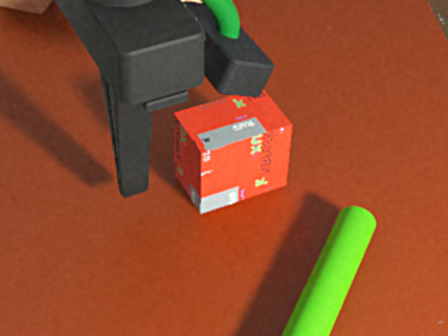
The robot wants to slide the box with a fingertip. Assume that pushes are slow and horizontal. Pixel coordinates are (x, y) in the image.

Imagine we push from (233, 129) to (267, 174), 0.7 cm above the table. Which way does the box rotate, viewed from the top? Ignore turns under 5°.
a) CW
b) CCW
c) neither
a
